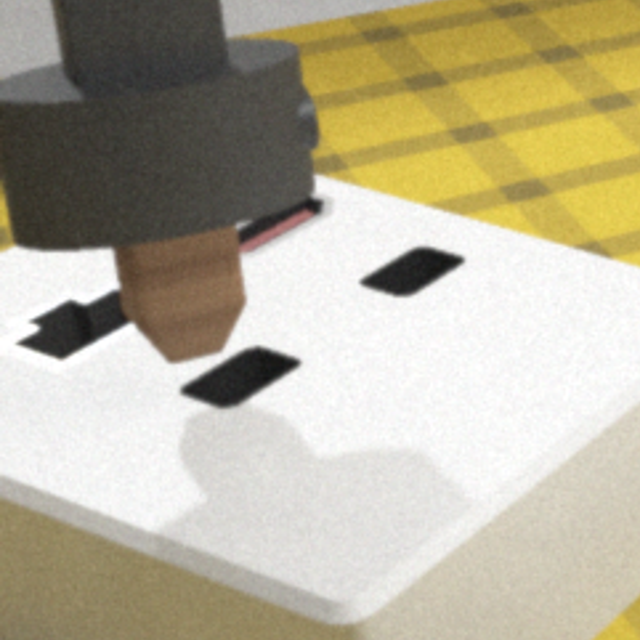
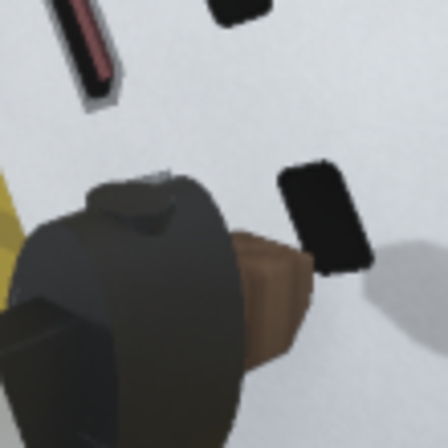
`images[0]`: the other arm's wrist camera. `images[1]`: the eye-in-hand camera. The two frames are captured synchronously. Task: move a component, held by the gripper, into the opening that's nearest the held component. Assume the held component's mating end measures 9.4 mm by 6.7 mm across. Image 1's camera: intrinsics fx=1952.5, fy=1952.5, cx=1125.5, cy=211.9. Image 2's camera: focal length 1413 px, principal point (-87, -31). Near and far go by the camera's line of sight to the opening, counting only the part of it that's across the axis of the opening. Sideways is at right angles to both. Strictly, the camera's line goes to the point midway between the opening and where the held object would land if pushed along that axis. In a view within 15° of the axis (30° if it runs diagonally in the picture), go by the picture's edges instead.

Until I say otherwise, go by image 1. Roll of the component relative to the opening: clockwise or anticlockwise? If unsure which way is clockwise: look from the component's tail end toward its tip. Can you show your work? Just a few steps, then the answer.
Across its tip, its midline runs from (164, 358) to (220, 345)
Matched to the opening, that would run from (170, 362) to (213, 341)
So it's rolled about 27° clockwise
Final answer: Clockwise
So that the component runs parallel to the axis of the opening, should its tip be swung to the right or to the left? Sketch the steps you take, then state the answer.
Tip at (192, 351)
30 mm back along its center line: (142, 35)
If it were straight, that would be at (128, 45)
The difference has a component of 15.8 px to the right
At about 13.26 px/mm, that's 15.8 / 13.26 = 1.2 mm
Its tail end leans asin(1.2 / 30) = 2° that way, so its tip points to the left
Final answer: Right
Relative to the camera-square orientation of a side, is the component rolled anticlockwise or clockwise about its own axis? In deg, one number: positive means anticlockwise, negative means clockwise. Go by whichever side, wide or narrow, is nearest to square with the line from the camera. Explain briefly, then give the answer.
Across its tip, its midline runs from (164, 358) to (220, 345)
Square to the camera, that would run from (163, 356) to (221, 347)
So it's rolled about 12° anticlockwise
Final answer: 12
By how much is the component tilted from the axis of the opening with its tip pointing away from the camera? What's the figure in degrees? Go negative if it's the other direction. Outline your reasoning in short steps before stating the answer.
If it were straight, the component would be seen about 60° from end-on
It's seen about 64° from end-on
Its tail end leans 64 - 60 = 4° further from the camera, so its tip points nearer to the camera
Final answer: -4
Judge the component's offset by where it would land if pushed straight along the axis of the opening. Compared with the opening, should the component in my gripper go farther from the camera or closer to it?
It should go farther from the camera.
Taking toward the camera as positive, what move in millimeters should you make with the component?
-0.8 mm
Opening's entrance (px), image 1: (241, 376)
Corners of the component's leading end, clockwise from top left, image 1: (159, 351), (214, 338), (225, 352), (169, 365)
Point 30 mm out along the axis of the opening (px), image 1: (182, 79)
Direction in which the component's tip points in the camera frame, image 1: [-0.05, 0.92, 0.40]
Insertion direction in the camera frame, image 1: [-0.04, 0.88, 0.47]
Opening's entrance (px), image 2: (324, 218)
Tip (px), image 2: (296, 275)
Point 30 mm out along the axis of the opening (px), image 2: (82, 357)
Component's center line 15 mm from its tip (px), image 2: (173, 330)
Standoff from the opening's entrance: 4.1 mm
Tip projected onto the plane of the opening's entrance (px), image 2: (324, 258)
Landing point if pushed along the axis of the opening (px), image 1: (200, 389)
